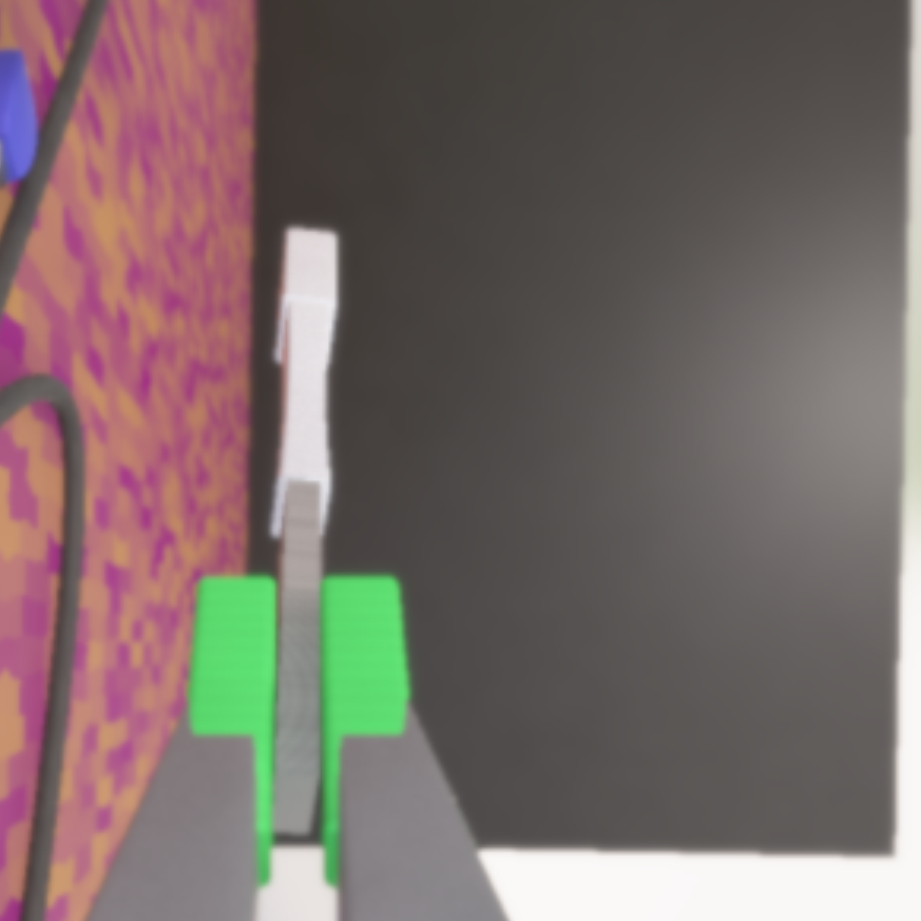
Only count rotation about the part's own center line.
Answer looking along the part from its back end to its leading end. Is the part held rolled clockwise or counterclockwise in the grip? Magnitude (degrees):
Clockwise, 6°
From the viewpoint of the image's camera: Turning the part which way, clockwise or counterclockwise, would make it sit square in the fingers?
Counterclockwise
